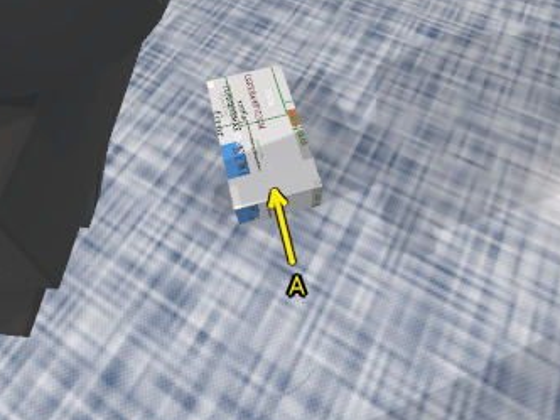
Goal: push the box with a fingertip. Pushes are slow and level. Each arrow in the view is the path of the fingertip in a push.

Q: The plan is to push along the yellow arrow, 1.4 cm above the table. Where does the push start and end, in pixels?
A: From (292, 262) to (274, 191)

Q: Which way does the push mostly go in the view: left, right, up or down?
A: up

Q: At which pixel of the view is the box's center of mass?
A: (261, 140)

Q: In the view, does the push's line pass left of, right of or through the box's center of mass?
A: Through it

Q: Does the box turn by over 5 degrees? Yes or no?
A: No
